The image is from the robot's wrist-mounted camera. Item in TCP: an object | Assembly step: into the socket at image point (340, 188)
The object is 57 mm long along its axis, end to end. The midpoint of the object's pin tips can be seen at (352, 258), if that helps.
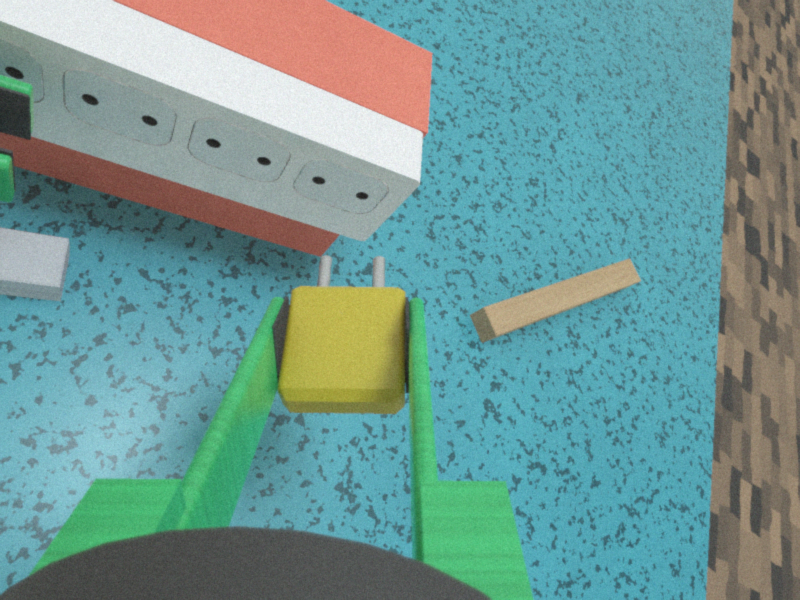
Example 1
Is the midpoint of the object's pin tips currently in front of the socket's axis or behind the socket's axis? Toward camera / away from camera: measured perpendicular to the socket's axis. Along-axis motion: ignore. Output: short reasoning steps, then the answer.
Tip at (352, 258), socket at (340, 188)
Gap along the axis ≈ 38.1 mm
Pushed straight in, it lands at (362, 172)
Its miss has a component of 19.1 px toward the viewer
Scale that way ≈ 1.52 px/mm
Offset = 19.1 / 1.52 = 12.6 mm
Answer: In front

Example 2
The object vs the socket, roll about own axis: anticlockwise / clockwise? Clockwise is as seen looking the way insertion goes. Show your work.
Across its tip, its midline runs from (320, 258) to (385, 258)
Matched to the socket, that would run from (322, 248) to (381, 268)
So it's rolled about 28° anticlockwise
Answer: Anticlockwise

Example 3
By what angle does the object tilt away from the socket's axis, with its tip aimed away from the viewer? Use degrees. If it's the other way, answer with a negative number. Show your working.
If it were straight, the object would be seen about 61° from end-on
It's seen about 52° from end-on
Its back end leans 61 - 52 = 9° toward the viewer, so its tip points away from the viewer
Answer: 9

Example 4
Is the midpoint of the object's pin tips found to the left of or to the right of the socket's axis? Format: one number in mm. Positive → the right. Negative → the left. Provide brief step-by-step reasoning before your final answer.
Tip at (352, 258), socket at (340, 188)
Gap along the axis ≈ 38.1 mm
Pushed straight in, it lands at (362, 172)
Its miss has a component of 19.7 px to the right
Scale that way ≈ 2.55 px/mm
Offset = 19.7 / 2.55 = 7.7 mm
Answer: 7.7

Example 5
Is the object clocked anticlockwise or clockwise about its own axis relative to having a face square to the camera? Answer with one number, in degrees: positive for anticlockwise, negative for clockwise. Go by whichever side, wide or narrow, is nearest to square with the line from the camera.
6

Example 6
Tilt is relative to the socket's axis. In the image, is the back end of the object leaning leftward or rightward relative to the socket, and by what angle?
Rightward, 2°

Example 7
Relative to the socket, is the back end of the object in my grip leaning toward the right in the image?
Yes

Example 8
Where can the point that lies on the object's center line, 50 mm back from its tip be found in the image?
(343, 386)

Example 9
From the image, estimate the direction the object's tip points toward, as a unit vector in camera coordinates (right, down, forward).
[0.01, -0.83, 0.56]

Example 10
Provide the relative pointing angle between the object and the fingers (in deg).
31°

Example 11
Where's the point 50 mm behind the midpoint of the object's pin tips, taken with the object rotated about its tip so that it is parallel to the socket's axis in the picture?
(337, 395)

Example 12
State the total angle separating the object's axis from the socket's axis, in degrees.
10°
